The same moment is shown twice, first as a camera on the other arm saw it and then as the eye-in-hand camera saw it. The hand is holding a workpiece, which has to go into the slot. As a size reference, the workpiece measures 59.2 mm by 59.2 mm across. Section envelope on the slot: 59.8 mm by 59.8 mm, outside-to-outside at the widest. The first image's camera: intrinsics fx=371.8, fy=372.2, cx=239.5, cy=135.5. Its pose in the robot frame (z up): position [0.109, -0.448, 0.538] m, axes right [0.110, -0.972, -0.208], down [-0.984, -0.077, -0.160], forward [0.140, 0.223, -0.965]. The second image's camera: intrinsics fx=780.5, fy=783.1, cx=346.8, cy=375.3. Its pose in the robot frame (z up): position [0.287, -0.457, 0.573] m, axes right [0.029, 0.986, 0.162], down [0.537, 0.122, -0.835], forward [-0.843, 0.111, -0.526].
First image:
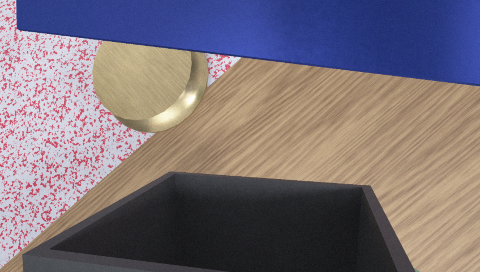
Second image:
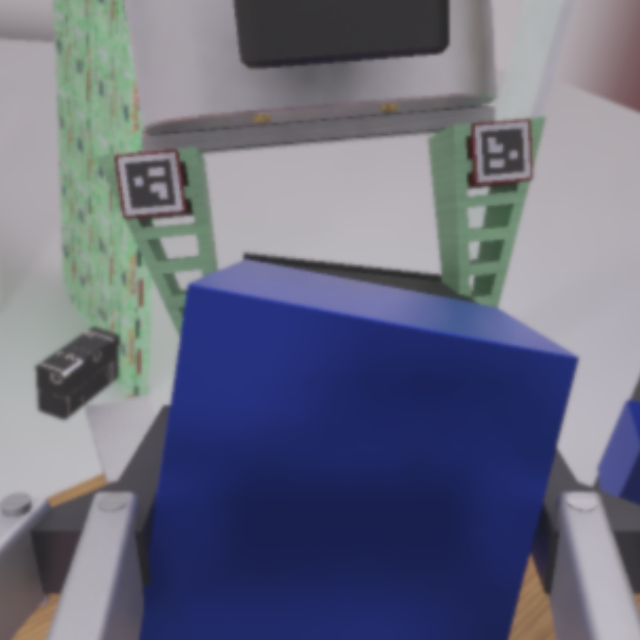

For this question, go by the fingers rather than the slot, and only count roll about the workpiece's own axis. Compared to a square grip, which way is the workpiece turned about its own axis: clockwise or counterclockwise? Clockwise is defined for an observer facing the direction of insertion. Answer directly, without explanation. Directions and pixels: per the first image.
Clockwise

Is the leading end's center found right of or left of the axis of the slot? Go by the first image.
Right

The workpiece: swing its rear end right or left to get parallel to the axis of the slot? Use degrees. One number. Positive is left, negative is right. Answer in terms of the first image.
5

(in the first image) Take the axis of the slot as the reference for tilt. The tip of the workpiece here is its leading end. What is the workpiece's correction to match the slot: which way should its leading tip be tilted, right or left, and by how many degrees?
Right, 5 degrees

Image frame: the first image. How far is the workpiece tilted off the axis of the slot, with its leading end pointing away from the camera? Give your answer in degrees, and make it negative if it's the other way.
5

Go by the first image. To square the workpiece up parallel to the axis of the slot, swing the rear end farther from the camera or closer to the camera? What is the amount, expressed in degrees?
5° farther

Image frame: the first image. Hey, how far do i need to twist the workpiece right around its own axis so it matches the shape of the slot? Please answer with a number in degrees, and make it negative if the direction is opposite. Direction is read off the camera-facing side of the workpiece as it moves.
4

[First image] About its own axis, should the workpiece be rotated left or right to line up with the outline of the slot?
Right

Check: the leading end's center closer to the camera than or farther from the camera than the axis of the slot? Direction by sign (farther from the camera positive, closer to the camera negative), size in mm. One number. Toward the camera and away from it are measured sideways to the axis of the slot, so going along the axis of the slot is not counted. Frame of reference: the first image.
-11.8

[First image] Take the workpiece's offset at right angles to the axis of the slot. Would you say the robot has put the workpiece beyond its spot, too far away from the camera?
No
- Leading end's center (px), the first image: (266, 57)
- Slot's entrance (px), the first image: (245, 210)
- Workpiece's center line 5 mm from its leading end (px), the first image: (269, 30)
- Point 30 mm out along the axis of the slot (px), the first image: (248, 83)
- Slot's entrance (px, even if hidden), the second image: (349, 405)
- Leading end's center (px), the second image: (348, 406)
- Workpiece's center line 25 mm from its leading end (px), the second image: (348, 435)
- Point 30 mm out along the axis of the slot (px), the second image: (362, 444)
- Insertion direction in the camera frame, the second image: [-0.10, -0.28, 0.95]
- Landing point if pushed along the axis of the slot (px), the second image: (335, 366)
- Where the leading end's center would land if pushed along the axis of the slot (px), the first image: (261, 229)
